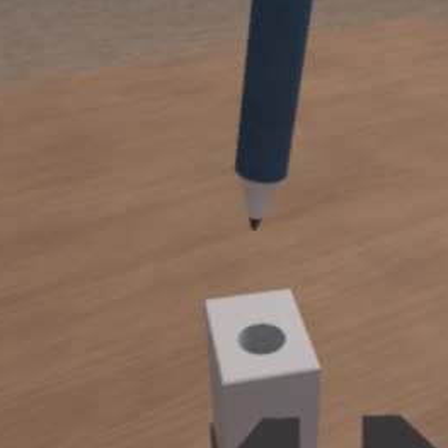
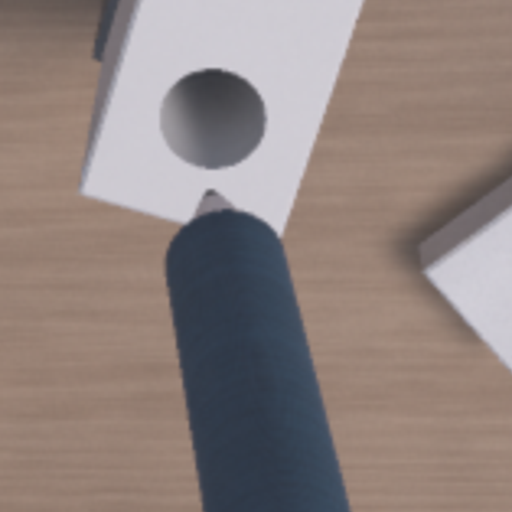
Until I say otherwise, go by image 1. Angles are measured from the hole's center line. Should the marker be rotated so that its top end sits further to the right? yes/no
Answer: no
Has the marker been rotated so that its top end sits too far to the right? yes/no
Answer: yes
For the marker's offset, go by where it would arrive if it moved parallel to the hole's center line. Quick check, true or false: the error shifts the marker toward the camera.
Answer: False
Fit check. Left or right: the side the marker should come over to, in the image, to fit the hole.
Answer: Right
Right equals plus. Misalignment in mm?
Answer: -1 mm
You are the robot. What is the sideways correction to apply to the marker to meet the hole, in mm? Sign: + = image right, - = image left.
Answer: +1 mm
